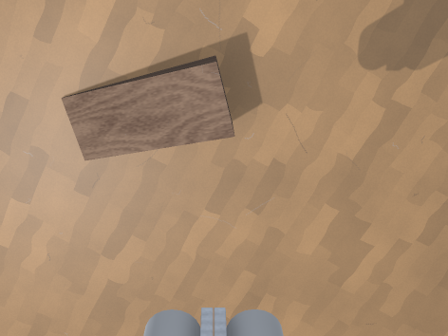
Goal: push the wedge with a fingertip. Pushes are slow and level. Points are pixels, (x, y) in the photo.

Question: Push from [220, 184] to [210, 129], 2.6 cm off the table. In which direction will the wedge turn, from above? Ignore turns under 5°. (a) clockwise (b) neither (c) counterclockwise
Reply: c

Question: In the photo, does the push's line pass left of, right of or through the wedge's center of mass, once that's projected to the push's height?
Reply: Right of it

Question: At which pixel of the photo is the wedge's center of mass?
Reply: [167, 107]

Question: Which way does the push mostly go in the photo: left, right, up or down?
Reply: up
